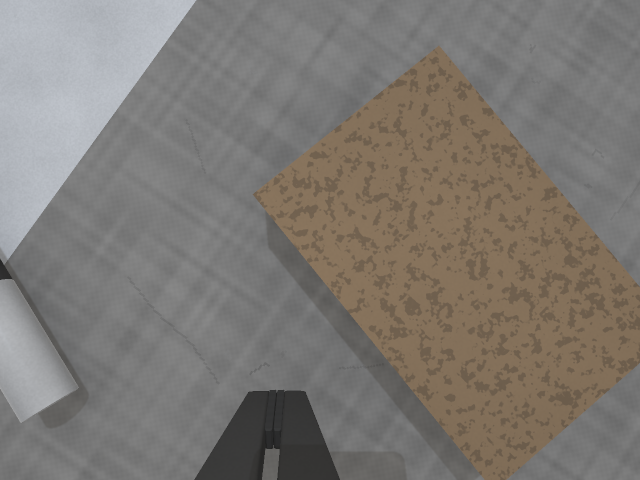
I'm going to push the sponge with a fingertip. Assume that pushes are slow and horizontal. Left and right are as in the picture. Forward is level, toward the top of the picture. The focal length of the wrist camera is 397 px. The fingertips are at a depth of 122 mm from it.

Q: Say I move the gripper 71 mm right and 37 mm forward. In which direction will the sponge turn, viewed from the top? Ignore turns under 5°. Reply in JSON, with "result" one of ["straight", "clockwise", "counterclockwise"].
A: {"result": "counterclockwise"}

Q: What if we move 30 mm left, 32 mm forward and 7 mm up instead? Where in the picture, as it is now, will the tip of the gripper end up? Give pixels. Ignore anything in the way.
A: [173, 295]

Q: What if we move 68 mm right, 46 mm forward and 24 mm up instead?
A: [535, 248]

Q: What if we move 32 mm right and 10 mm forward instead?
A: [381, 366]
